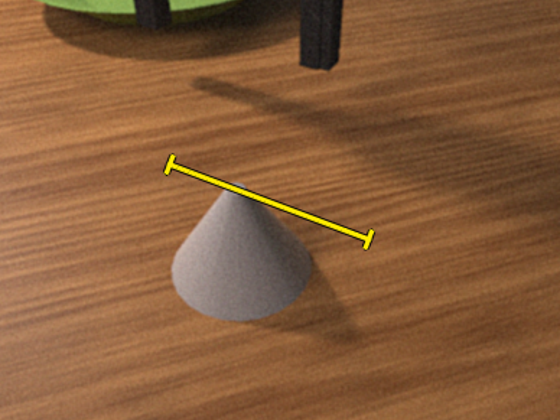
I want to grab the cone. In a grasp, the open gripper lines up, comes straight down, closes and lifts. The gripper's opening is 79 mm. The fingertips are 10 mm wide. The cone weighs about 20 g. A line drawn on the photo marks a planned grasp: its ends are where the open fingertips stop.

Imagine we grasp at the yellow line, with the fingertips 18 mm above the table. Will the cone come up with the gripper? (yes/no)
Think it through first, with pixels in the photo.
Open fingertips: (169, 164) and (368, 239)
Way in: clear.
The fingers overlap it by 4 mm from their tips.
They only catch its edge, so the first finger pushes it aside.
Answer: no
